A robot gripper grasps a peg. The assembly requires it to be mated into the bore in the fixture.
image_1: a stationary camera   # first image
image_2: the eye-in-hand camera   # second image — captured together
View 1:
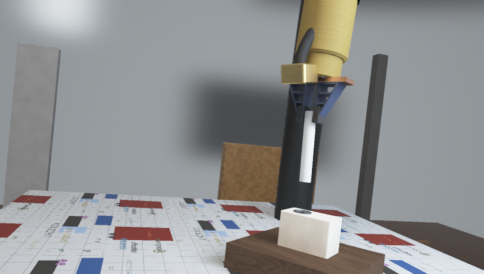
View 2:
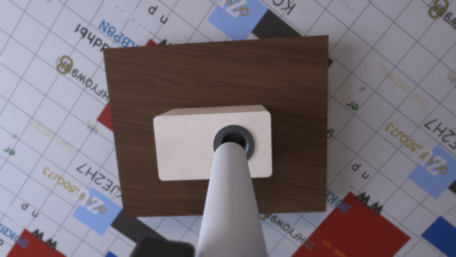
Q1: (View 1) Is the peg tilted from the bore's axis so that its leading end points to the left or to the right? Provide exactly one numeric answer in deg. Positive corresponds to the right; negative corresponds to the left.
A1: 1
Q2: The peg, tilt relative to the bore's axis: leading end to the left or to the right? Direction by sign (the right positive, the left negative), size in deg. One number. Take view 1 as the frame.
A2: 1
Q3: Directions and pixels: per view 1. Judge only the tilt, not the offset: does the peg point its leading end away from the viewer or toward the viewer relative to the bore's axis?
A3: toward
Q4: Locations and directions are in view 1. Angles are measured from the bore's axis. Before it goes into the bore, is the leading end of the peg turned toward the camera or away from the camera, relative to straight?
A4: toward
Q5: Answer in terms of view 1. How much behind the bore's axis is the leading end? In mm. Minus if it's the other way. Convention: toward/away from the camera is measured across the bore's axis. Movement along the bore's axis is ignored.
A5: -3.6
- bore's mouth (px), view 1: [302, 211]
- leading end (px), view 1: [304, 181]
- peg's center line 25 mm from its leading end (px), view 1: [306, 162]
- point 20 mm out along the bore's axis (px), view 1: [304, 196]
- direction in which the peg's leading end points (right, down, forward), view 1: [-0.09, 1.00, -0.01]
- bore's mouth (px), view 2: [233, 145]
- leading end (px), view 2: [230, 157]
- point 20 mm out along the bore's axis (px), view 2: [232, 154]
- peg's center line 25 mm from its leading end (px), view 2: [230, 178]
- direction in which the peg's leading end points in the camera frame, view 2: [0.00, -0.20, 0.98]
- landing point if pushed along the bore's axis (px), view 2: [232, 139]
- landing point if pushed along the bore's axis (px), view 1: [301, 211]
